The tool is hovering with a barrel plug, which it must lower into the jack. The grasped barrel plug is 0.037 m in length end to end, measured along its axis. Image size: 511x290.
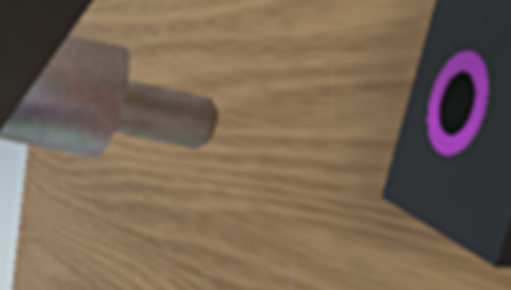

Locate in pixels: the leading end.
[210, 125]

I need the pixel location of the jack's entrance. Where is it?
[457, 103]

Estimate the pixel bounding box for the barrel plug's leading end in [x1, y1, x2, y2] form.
[202, 106, 218, 143]

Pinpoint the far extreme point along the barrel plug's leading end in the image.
[203, 124]

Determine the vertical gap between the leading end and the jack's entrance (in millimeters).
19 mm

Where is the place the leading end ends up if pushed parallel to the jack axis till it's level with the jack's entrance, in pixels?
[392, 138]

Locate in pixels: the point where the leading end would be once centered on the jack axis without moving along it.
[254, 88]

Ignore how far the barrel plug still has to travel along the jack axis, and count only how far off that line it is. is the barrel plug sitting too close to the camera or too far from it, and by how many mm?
too far from the camera, 11 mm

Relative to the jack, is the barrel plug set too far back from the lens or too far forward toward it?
Too far back from the lens, 11 mm.

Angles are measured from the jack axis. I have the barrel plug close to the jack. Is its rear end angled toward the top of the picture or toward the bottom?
Top

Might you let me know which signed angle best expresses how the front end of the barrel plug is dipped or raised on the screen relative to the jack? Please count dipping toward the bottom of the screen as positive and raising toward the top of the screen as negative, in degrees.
+8°
